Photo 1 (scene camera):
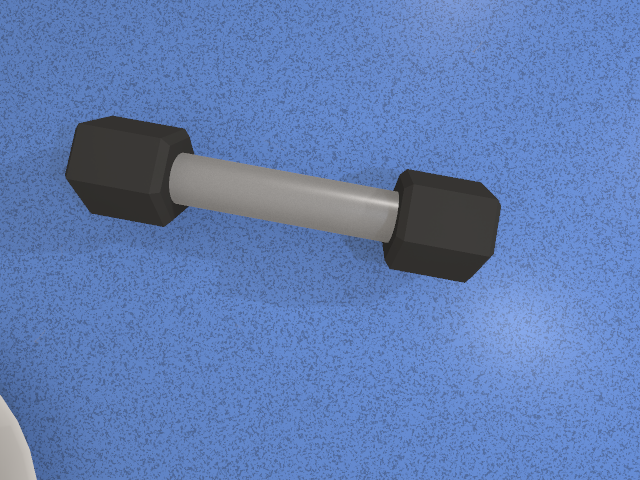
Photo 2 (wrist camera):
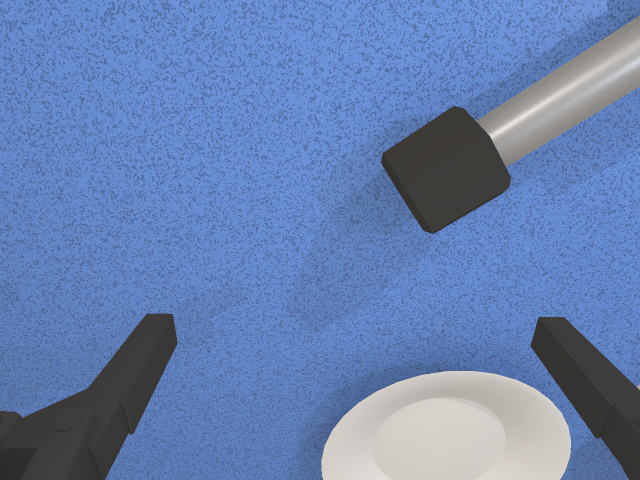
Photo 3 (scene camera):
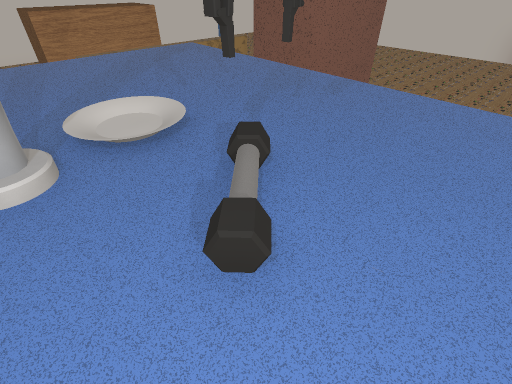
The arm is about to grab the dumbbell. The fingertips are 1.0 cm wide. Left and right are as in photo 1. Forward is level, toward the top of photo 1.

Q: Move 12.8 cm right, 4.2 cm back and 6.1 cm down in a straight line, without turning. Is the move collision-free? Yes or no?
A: Yes
